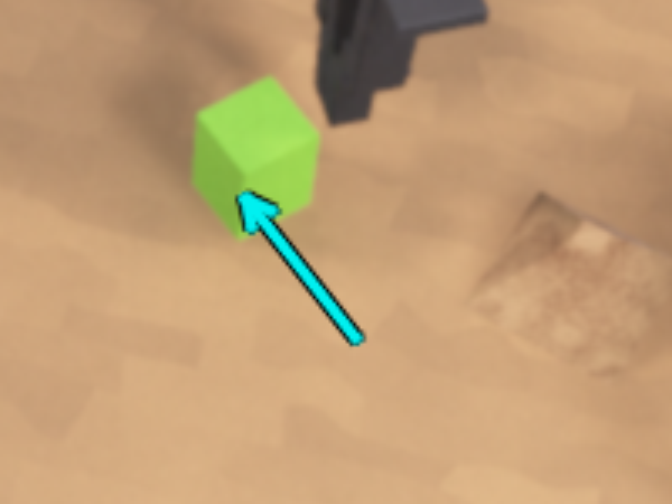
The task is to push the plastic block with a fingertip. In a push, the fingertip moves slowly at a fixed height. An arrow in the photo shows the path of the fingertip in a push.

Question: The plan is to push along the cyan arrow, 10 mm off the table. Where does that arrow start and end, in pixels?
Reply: From (356, 339) to (245, 198)

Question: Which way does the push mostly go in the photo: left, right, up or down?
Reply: up

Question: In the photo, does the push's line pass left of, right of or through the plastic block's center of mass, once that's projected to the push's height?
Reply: Left of it

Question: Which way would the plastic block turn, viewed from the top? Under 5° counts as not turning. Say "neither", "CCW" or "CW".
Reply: CW
